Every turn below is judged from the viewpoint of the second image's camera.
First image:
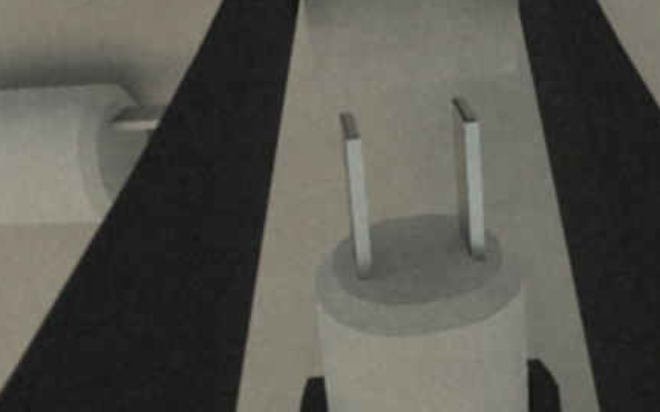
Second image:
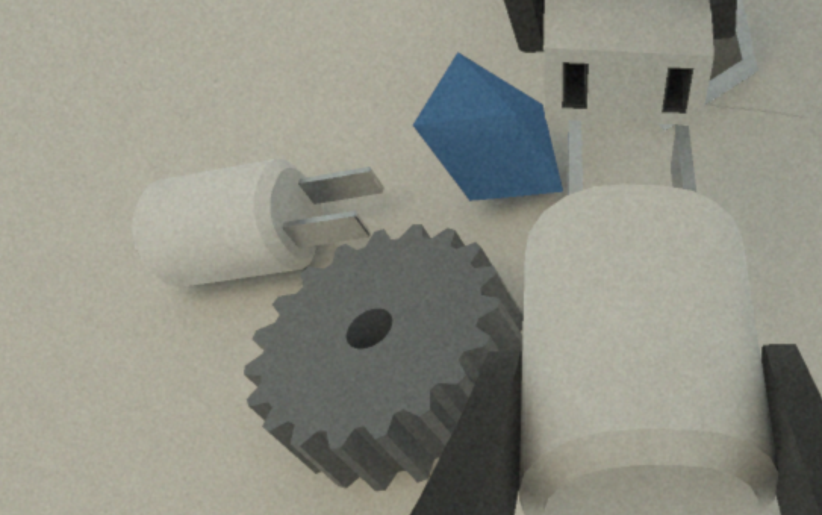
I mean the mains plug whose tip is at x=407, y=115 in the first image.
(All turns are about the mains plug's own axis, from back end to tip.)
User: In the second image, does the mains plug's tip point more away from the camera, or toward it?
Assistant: away
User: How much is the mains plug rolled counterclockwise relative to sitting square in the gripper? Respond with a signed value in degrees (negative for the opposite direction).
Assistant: -6
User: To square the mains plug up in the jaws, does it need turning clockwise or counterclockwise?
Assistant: counterclockwise
